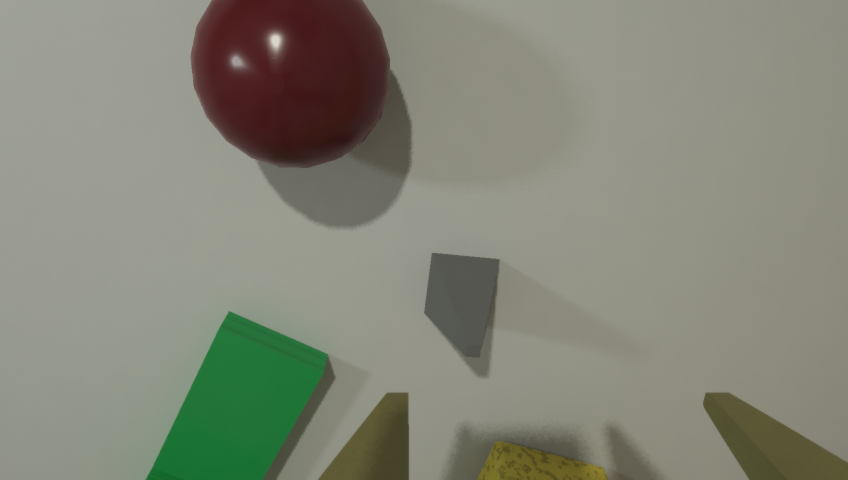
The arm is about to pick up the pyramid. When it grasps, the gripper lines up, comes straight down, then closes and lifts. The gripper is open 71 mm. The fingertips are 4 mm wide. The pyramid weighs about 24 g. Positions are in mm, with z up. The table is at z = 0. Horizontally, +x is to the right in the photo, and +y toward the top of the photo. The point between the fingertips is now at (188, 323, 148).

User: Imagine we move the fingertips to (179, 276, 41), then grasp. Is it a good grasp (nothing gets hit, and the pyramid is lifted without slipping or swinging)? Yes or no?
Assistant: Yes
